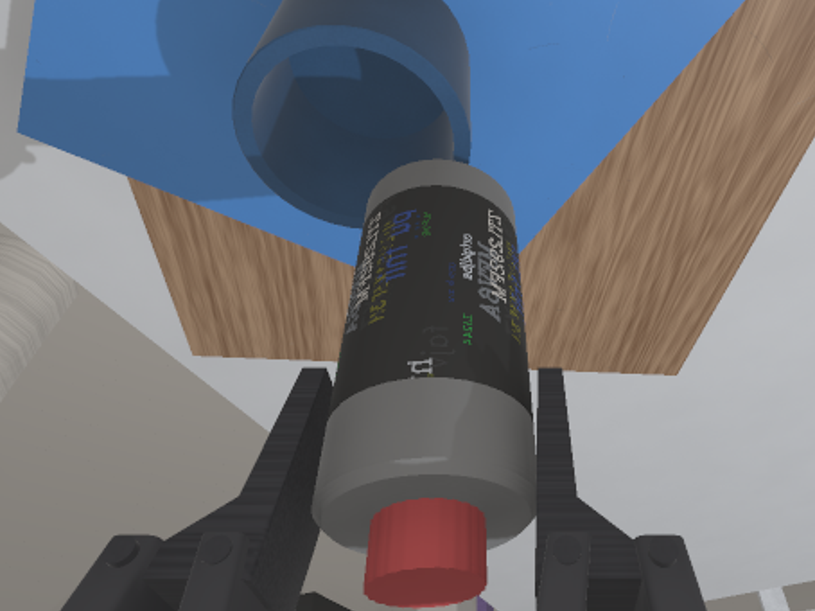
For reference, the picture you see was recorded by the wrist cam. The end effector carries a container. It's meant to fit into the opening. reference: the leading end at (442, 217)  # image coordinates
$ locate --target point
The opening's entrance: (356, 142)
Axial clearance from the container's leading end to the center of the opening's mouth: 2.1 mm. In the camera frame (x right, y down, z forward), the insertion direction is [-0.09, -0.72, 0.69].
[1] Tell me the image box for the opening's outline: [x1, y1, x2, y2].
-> [252, 45, 453, 217]
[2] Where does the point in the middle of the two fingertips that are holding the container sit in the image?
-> (438, 401)
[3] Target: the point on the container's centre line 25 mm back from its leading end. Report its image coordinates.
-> (439, 276)
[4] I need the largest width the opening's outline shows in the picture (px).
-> 208
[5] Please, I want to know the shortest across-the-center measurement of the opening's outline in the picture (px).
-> 164
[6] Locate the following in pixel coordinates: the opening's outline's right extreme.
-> (452, 159)
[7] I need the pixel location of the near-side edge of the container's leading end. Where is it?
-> (452, 162)
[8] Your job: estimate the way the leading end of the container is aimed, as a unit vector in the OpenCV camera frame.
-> [-0.09, -0.73, 0.68]
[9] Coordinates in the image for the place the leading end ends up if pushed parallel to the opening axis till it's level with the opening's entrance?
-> (442, 213)
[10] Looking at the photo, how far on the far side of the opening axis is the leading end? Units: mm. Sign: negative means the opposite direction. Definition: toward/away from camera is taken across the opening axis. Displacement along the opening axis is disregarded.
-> 19.2
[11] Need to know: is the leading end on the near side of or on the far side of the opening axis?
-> Far side
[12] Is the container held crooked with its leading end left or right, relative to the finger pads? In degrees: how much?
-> 5 deg left
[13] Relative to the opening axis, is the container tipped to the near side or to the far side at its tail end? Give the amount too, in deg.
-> 1 deg to the far side
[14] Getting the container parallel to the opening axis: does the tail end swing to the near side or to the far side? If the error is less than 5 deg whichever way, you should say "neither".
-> neither
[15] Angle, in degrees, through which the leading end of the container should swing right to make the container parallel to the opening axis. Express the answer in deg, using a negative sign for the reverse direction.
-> 0
